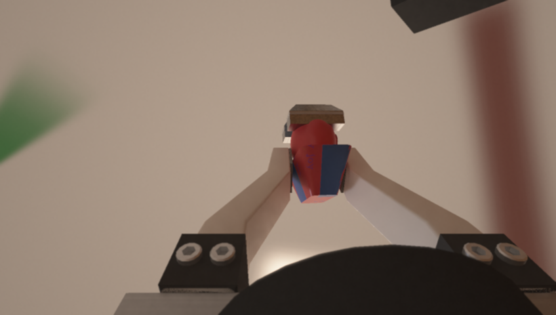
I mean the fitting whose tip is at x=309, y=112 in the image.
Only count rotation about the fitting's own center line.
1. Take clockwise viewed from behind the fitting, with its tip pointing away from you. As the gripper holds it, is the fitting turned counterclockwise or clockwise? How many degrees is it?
Clockwise, 7°

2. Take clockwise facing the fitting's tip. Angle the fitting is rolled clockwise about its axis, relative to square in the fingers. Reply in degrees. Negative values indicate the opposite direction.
-7
